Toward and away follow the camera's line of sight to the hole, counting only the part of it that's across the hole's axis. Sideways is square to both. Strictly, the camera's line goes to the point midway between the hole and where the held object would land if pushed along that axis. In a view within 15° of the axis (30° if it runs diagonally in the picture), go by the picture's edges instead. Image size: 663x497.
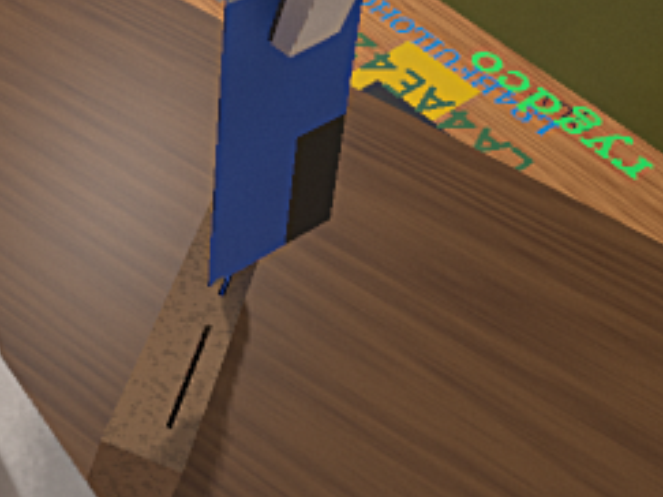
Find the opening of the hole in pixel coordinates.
(190, 372)

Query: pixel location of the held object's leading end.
(271, 252)

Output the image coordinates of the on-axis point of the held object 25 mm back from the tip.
(278, 178)

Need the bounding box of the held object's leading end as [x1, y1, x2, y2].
[211, 220, 327, 285]

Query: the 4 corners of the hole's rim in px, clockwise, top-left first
(206, 324), (211, 326), (172, 427), (166, 425)

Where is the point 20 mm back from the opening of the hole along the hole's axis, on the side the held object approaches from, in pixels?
(209, 327)

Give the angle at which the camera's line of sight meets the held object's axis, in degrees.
59

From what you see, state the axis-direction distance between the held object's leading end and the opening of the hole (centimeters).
3.99

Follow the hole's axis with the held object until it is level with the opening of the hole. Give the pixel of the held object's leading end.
(229, 346)

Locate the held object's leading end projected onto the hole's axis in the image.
(230, 277)

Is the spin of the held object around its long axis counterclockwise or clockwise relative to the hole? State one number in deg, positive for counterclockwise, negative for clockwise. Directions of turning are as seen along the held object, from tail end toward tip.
-30

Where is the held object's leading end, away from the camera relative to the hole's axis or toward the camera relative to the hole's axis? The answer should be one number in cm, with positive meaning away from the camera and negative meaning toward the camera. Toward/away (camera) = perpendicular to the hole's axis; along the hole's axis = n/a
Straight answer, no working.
+2.01
